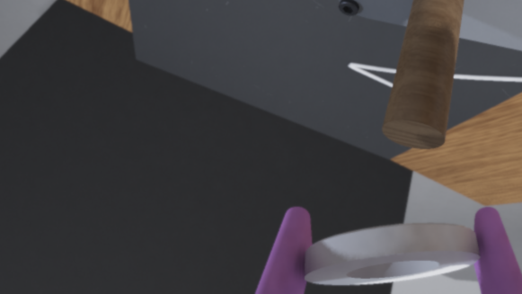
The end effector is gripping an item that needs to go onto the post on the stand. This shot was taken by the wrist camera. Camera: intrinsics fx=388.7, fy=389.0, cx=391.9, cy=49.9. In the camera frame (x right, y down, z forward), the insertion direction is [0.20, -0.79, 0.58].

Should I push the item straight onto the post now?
No. Tilt the item's rear end 17.5° to the left, pivoting on its leading end. Move the item 4.5 mm away from the viewer. Then guide it straight on.
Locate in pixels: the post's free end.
[413, 135]
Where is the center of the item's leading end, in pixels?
[391, 245]
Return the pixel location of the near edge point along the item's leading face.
[394, 224]
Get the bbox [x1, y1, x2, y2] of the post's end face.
[382, 120, 445, 149]
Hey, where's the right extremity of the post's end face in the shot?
[444, 142]
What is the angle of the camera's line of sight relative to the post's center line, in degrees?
66.2
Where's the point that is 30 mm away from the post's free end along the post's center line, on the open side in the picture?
[384, 286]
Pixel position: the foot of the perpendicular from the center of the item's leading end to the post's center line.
[391, 249]
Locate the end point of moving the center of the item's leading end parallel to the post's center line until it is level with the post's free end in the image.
[413, 126]
